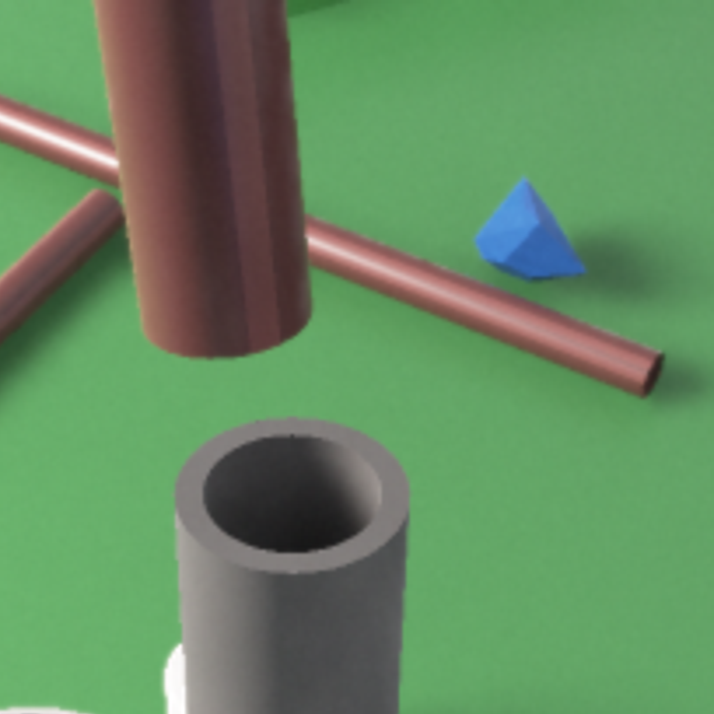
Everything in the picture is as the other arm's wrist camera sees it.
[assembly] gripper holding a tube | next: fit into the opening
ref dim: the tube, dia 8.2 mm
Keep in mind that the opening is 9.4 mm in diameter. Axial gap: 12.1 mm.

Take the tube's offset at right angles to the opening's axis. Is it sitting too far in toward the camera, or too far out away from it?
Too far in toward the camera

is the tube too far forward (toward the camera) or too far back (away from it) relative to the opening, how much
too far forward, 1.2 mm

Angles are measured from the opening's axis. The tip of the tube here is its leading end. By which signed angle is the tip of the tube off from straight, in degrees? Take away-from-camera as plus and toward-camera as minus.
-7°

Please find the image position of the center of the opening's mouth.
(292,492)

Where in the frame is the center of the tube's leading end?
(227,315)

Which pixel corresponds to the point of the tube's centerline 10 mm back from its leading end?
(203,112)

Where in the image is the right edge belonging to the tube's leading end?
(313,307)

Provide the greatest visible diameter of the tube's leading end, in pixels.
172

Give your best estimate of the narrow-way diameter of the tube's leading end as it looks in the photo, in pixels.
84

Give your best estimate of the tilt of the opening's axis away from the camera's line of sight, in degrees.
49

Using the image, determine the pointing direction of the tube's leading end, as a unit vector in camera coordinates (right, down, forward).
[0.09, 0.73, 0.67]

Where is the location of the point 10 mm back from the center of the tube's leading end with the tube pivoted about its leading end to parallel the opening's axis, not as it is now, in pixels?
(221,125)

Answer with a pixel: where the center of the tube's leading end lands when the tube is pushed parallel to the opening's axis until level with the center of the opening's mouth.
(232,508)
